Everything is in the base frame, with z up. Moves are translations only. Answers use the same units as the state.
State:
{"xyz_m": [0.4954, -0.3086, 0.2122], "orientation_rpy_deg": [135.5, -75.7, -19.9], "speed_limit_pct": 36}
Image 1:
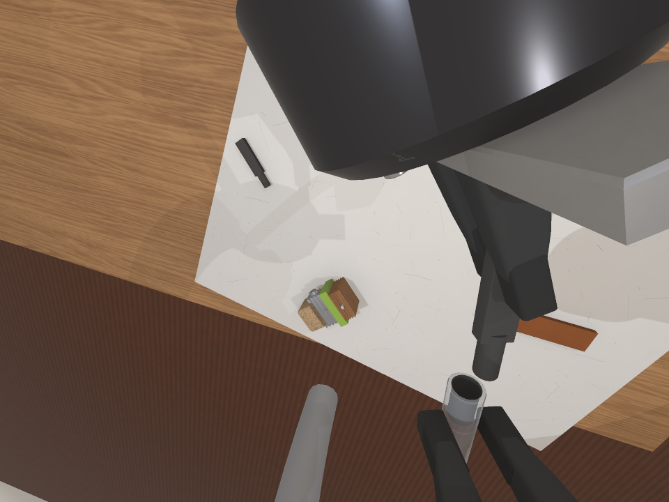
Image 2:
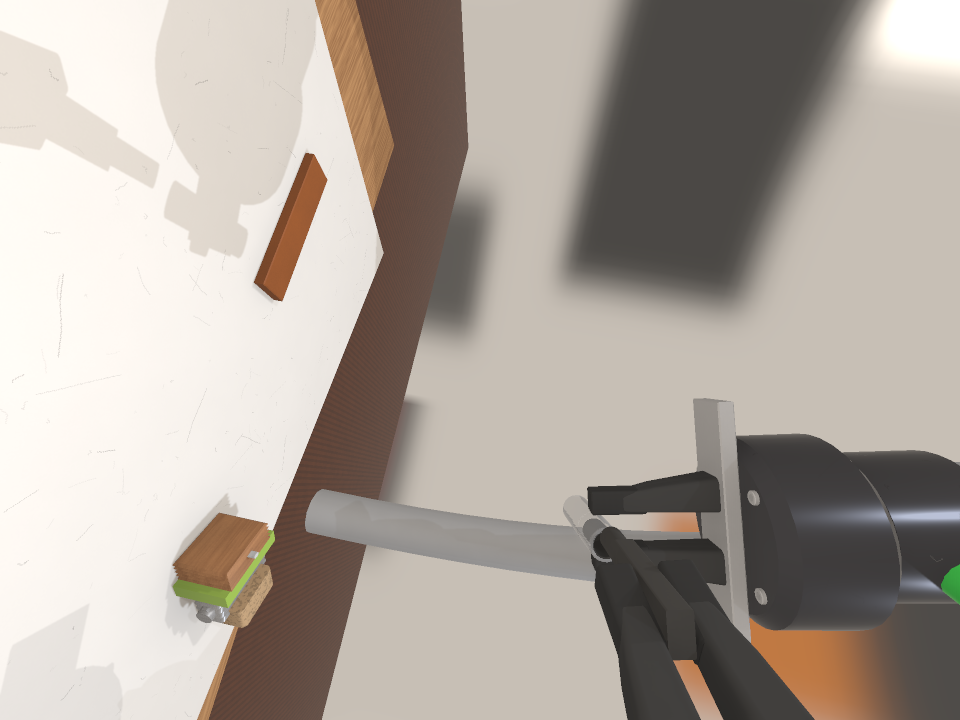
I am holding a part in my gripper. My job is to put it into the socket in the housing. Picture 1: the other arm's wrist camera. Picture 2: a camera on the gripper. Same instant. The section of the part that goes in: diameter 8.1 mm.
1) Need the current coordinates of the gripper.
[0.4954, -0.3086, 0.2122]
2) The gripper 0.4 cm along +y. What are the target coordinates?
[0.4954, -0.3046, 0.2122]
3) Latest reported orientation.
[135.5, -75.7, -19.9]
